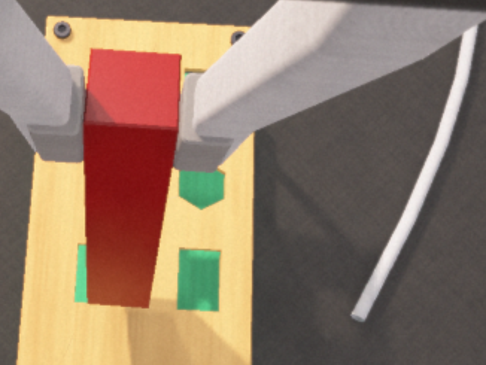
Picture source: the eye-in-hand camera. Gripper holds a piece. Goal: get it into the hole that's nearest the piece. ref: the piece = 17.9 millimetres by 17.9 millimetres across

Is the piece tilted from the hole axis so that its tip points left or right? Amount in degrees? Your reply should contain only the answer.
0.9° left
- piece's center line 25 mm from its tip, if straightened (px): (121, 261)

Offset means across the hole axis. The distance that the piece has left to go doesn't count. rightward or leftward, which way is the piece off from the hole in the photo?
rightward

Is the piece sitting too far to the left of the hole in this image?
No
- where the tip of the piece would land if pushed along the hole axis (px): (119, 286)
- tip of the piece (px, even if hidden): (119, 278)
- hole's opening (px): (105, 274)

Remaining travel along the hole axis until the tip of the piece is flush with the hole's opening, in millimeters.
Hard to tell from nearly end-on: roughly 0 to 16 mm. A side view would help.
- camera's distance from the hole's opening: 24.7 cm

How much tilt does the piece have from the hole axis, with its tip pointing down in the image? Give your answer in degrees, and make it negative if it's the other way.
12.4

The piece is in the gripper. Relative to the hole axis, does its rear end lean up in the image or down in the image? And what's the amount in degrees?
12.4° up
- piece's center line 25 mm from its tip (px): (122, 241)

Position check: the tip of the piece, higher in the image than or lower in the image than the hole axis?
lower
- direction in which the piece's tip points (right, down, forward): [-0.02, 0.46, 0.89]

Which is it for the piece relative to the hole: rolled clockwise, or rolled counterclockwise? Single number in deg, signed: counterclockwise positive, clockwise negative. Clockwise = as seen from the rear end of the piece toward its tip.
-0.8

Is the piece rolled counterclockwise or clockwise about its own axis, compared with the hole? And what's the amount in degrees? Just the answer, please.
0.8° clockwise
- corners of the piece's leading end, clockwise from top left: (93, 250), (149, 254), (147, 307), (88, 303)
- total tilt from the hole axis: 12.5°
